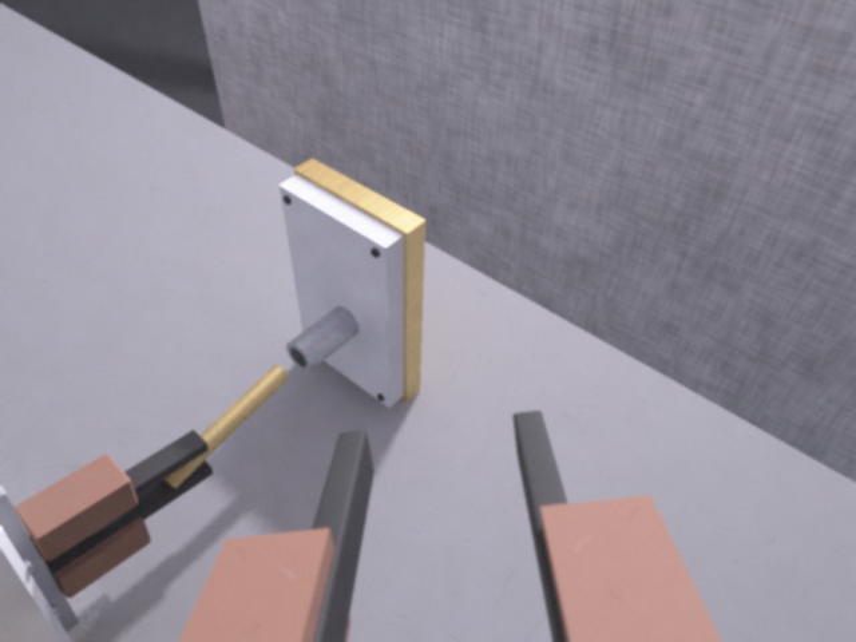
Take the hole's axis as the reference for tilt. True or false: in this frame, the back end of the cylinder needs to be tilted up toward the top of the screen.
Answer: True
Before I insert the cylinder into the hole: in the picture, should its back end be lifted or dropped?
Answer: Lifted
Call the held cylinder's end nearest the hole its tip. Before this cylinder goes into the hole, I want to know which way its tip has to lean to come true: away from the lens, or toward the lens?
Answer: Away from the lens
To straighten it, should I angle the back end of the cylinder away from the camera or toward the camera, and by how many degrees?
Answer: Toward the camera, 3 degrees
